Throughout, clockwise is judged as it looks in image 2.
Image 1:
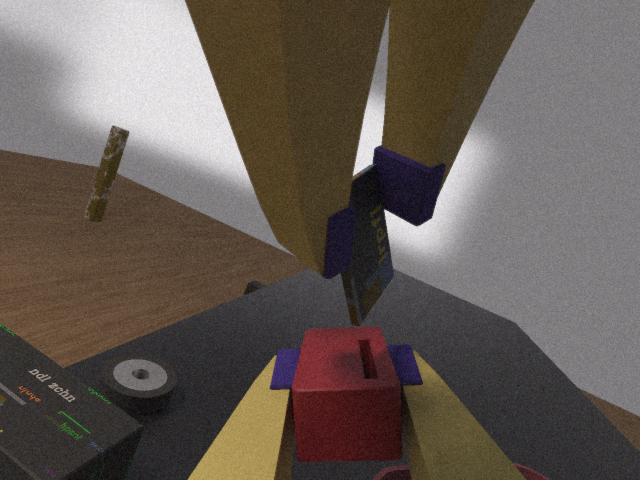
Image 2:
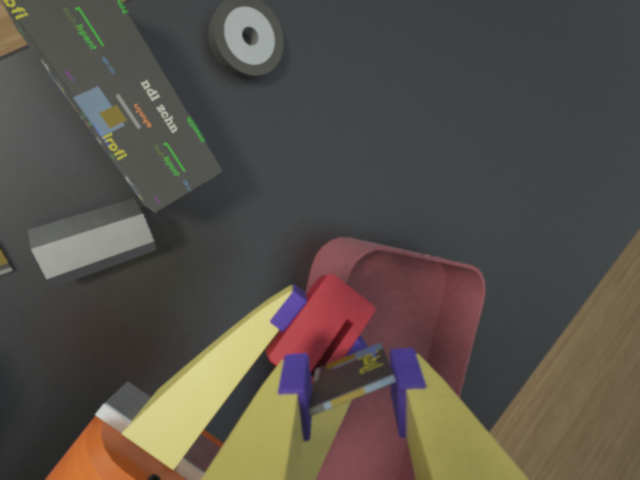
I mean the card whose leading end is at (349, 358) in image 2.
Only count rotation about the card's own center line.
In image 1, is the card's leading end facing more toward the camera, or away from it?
Away
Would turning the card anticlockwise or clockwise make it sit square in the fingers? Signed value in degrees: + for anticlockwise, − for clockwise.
-20
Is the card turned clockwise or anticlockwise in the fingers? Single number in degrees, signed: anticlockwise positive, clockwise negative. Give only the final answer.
20
